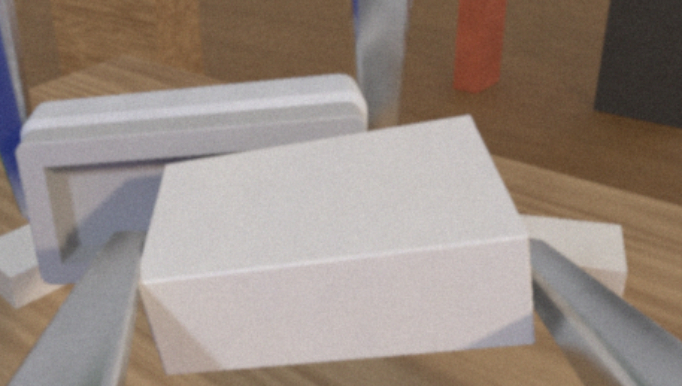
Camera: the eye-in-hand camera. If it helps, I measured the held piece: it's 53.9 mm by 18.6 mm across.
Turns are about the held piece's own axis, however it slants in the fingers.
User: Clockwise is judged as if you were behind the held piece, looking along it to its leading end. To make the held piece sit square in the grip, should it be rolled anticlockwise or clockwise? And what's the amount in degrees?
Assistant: 12.9° clockwise
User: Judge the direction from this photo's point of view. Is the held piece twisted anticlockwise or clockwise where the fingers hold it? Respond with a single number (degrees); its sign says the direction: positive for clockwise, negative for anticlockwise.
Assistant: -12.9
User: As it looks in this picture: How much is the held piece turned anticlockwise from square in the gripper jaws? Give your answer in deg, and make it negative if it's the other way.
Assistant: 12.9
